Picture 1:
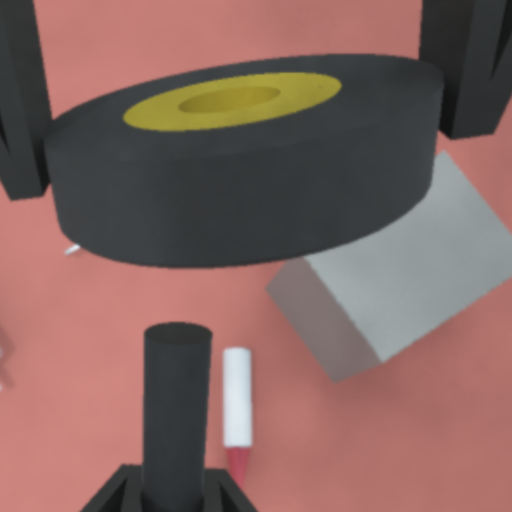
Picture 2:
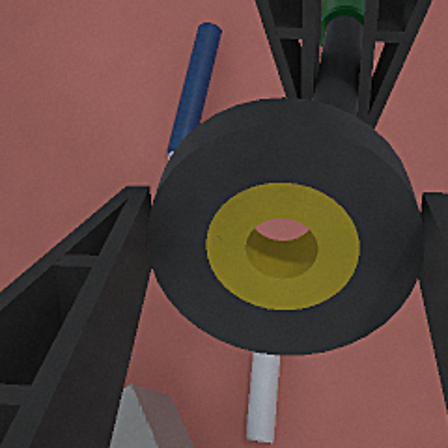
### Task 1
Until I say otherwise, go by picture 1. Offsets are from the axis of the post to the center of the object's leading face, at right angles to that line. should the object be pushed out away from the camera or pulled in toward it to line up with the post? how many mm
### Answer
pushed out away from the camera, 4.2 mm
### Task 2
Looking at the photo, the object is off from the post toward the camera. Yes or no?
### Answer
Yes
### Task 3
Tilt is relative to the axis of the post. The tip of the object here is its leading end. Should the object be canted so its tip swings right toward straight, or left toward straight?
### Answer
Left
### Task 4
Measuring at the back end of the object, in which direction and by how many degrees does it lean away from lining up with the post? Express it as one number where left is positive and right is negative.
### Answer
+6°
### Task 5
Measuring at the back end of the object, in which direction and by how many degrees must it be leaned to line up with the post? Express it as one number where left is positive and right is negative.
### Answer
-6°
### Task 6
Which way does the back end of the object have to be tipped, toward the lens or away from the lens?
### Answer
Away from the lens
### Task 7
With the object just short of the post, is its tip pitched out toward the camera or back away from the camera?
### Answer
Back away from the camera
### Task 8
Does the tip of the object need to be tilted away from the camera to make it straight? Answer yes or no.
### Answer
no
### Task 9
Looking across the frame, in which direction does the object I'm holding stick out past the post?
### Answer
To the right.
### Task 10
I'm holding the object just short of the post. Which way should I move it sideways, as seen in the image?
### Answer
Left.
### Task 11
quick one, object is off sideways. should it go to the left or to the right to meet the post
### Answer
to the left
